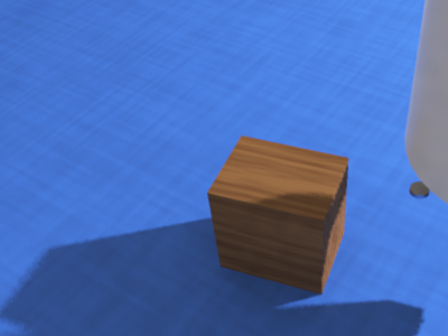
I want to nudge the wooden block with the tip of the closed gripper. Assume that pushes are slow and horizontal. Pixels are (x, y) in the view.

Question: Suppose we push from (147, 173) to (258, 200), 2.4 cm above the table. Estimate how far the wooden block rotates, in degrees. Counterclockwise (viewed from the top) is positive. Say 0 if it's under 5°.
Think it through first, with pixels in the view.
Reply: In the view, it goes mostly right.
The center of mass is at (281, 214). Projected to the push's height, it's at (281, 205).
The push's line passes through the center of mass.
Pushing right, through the center of mass, slides it with almost no turn.
Answer: 0
